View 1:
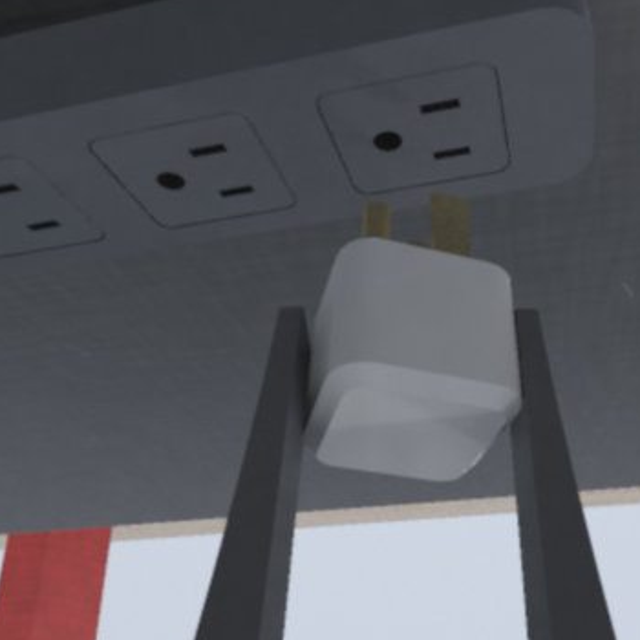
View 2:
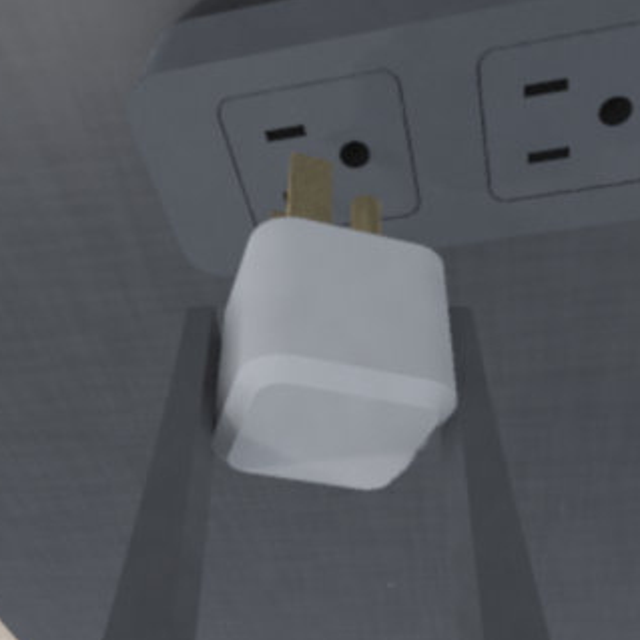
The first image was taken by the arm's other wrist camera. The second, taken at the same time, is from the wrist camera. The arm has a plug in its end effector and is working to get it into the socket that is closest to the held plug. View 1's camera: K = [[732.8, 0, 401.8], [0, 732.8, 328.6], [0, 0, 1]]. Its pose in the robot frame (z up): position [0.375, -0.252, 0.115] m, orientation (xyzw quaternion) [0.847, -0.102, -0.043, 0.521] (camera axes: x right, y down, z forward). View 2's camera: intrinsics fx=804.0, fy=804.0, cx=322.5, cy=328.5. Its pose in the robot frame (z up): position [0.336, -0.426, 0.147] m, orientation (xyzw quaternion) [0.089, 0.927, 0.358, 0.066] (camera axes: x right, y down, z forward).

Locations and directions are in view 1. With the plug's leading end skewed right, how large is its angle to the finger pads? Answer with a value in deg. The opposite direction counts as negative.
0

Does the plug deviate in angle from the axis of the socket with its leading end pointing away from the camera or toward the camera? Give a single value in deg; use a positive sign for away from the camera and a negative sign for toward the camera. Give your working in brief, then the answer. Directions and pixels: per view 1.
If it were straight, the plug would be seen about 54° from end-on
It's seen about 44° from end-on
Its tail end leans 54 - 44 = 10° toward the camera, so its leading end points away from the camera
Answer: 10

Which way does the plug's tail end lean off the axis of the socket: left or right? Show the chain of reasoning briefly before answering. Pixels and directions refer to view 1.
Leading end at [409, 216]
30 mm back along its center line: [408, 353]
If it were straight, that would be at [416, 369]
The difference has a component of 7.2 px left
At about 6.38 px/mm, that's 7.2 / 6.38 = 1.1 mm
Its tail end leans asin(1.1 / 30) = 2° that way, so its leading end points right
Answer: left

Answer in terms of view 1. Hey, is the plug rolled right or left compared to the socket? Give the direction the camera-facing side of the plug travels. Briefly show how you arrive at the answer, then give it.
Across its leading end, its midline runs from [364, 205] to [452, 225]
Matched to the socket, that would run from [365, 223] to [454, 208]
So it's rolled about 30° right
Answer: right
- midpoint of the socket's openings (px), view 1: [418, 135]
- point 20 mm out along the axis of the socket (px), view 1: [423, 225]
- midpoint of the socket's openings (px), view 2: [322, 160]
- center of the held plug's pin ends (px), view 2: [330, 195]
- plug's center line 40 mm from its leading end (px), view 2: [328, 408]
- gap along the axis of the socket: 15.8 mm
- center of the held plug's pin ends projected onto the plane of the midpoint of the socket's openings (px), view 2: [335, 145]
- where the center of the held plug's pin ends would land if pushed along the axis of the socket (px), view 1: [406, 147]

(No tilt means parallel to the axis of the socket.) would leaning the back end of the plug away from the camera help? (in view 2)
no

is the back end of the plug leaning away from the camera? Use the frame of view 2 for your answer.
yes
